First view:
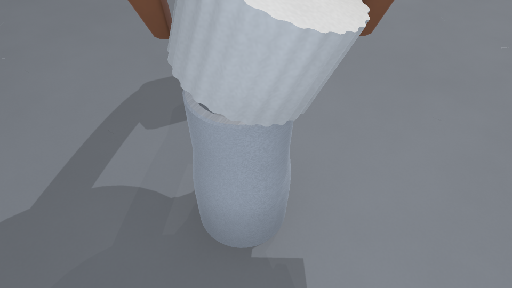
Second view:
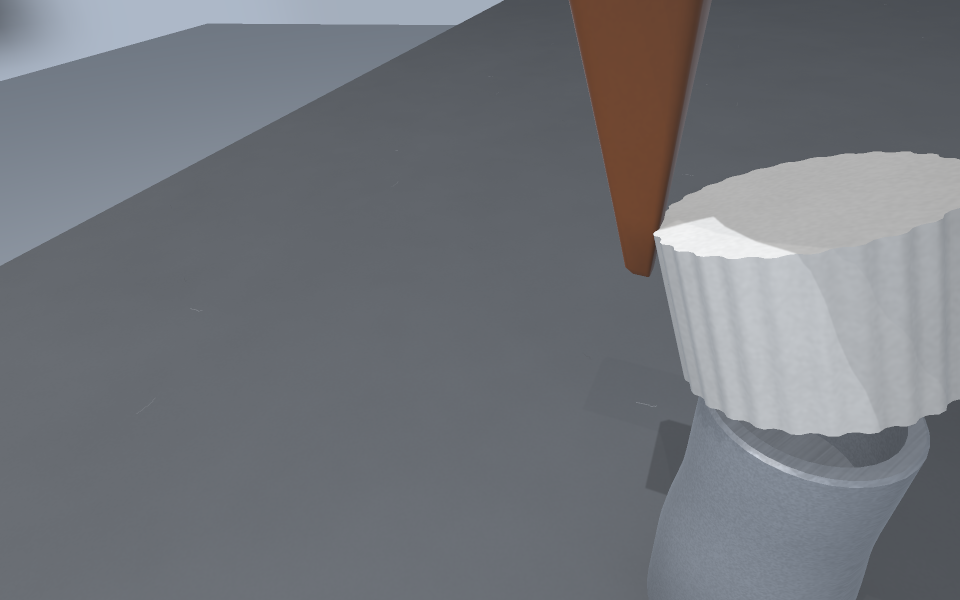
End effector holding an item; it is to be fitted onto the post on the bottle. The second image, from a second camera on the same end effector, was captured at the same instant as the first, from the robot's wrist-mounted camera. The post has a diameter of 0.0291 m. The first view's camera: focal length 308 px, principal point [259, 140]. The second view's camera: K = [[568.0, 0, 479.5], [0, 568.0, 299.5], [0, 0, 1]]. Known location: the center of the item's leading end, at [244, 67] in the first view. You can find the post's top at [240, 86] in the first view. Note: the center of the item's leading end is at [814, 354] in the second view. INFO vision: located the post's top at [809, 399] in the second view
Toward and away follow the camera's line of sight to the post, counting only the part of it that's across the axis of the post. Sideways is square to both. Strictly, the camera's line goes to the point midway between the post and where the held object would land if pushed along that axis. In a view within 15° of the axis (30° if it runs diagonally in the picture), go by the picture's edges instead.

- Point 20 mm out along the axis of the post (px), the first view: [238, 8]
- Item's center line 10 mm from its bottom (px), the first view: [259, 31]
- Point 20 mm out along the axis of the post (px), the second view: [855, 285]
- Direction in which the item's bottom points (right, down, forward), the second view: [0.31, 0.88, 0.36]
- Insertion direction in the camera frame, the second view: [0.06, 0.81, 0.58]
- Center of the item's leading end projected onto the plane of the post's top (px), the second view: [800, 390]
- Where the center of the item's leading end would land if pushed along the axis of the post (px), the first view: [245, 90]
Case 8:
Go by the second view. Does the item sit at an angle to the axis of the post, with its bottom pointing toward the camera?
Yes
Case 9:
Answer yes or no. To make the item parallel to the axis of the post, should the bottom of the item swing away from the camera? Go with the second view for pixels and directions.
Yes
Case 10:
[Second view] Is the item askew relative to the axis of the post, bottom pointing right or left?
Right
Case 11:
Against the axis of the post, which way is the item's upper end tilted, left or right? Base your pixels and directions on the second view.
Left
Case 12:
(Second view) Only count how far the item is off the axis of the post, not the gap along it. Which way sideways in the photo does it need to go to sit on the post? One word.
right
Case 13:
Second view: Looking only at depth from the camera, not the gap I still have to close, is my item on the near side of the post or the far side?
It's on the far side.
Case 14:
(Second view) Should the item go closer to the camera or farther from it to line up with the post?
Closer
